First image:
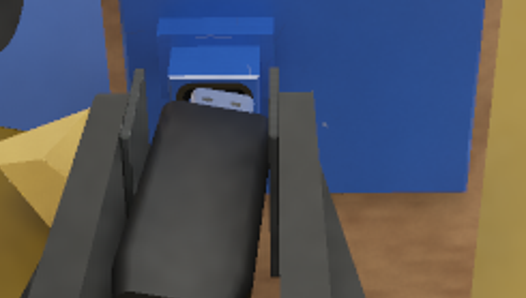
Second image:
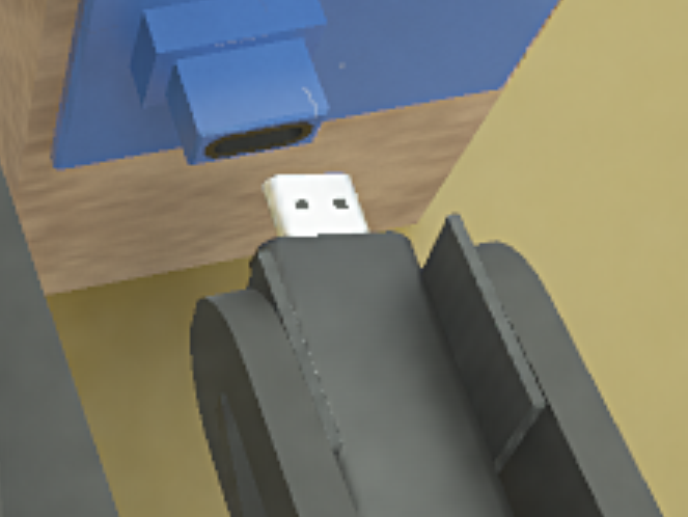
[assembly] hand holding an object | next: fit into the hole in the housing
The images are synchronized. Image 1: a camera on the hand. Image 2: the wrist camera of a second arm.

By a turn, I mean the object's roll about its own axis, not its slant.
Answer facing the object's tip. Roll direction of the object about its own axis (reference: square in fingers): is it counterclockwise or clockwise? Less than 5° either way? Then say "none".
counterclockwise
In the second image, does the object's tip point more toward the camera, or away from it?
away
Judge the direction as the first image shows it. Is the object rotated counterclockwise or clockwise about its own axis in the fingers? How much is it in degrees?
clockwise, 10°
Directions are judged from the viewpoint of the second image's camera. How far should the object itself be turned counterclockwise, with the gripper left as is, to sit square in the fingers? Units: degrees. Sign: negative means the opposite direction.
10
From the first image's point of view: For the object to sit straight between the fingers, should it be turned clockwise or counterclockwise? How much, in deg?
counterclockwise, 10°
